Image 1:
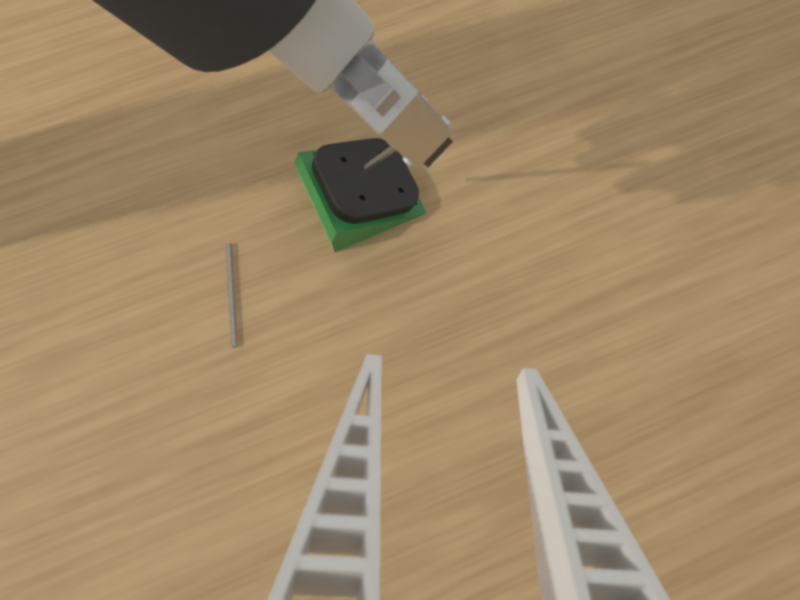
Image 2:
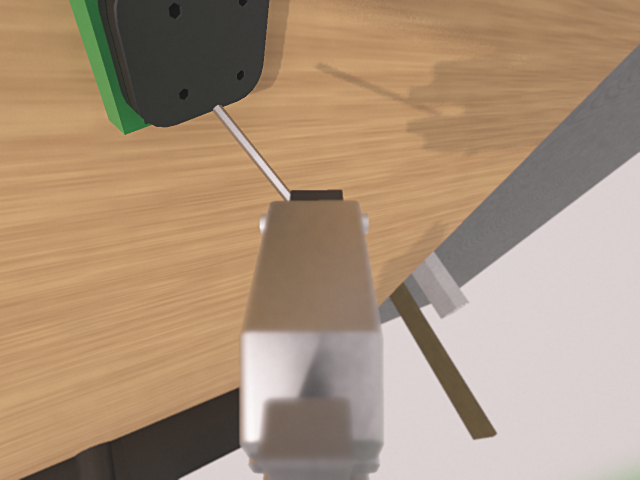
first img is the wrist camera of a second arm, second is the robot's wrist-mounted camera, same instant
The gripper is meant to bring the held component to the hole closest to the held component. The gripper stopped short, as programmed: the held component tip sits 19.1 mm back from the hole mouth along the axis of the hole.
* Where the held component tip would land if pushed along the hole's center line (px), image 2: (179, 77)

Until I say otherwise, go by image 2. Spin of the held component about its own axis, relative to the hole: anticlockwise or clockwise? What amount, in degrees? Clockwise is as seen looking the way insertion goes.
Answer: Unclear from this view: somewhere between 8 degrees clockwise and 21 degrees anticlockwise. A closer look or another angle would help.

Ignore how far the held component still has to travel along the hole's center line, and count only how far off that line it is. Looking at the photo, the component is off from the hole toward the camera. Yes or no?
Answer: Yes

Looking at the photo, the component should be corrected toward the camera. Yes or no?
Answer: No
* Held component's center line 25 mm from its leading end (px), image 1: (388, 151)
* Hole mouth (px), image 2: (184, 94)
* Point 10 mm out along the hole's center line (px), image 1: (368, 187)
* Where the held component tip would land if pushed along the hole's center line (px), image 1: (356, 188)
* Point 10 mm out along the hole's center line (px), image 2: (202, 109)
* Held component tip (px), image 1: (366, 167)
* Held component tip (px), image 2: (216, 107)
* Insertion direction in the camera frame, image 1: [-0.36, 0.43, 0.83]
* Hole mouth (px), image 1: (362, 197)

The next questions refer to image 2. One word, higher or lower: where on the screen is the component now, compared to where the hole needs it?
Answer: higher

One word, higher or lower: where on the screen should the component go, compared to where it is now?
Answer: lower

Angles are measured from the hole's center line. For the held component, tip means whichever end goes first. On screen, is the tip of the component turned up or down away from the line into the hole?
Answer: up

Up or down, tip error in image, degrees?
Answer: Up 12°

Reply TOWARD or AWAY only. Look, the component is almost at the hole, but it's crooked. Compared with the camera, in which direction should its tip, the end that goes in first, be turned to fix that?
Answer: AWAY

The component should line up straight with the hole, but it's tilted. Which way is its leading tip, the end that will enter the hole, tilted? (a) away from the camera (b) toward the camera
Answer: b
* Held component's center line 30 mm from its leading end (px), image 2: (274, 179)
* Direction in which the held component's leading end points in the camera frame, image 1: [-0.49, 0.12, 0.86]
